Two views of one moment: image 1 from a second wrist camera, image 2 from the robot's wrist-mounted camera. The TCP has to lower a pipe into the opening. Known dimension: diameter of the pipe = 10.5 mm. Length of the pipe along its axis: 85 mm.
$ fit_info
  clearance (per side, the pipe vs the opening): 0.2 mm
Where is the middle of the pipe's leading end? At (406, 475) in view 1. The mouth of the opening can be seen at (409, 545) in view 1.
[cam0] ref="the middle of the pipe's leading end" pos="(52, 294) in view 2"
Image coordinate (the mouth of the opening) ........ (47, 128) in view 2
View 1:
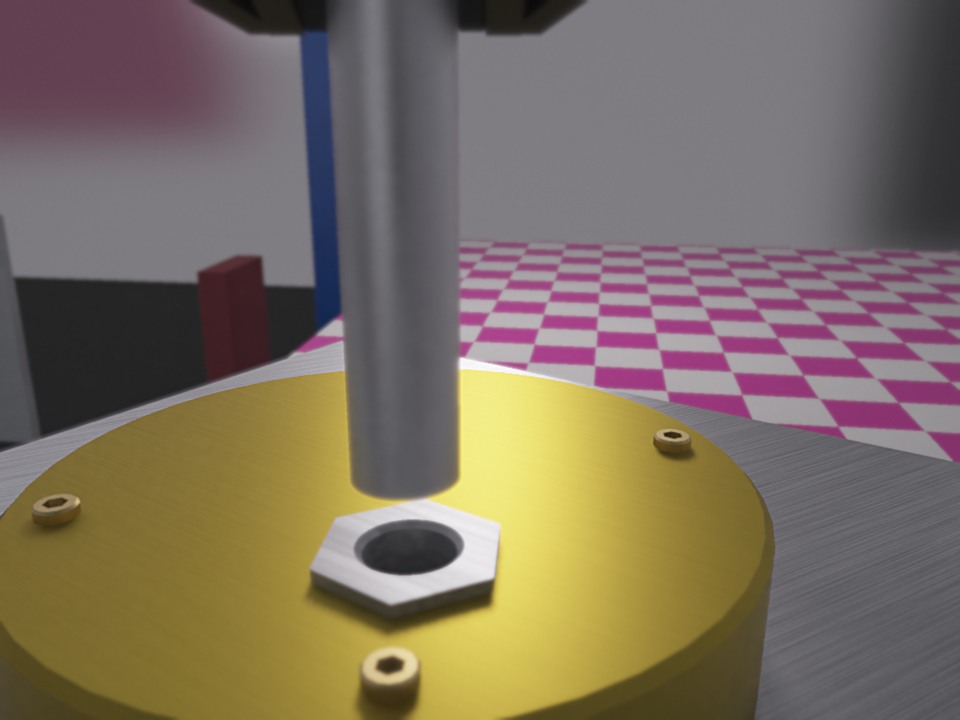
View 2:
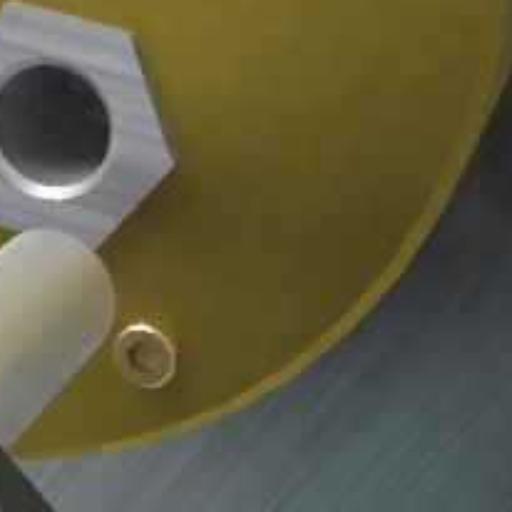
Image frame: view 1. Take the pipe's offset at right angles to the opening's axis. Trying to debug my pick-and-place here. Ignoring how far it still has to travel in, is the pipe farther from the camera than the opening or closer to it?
Closer

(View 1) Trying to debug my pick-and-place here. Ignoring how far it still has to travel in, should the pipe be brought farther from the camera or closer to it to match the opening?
Farther

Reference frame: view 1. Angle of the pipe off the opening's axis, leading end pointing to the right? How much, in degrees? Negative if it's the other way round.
0.0
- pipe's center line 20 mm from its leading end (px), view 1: (400, 268)
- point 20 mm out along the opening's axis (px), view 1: (404, 377)
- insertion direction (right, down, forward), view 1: [0.00, 0.95, 0.30]
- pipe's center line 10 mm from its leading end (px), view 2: (6, 338)
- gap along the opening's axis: 13.6 mm
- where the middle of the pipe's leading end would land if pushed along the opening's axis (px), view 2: (105, 241)
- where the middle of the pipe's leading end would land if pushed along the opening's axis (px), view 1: (409, 600)

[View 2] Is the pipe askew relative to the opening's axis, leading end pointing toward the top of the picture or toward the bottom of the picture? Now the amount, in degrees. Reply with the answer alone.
0.0°

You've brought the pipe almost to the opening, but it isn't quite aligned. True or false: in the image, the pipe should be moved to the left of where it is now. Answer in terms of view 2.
True

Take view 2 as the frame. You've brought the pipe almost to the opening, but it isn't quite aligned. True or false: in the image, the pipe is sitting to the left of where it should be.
False
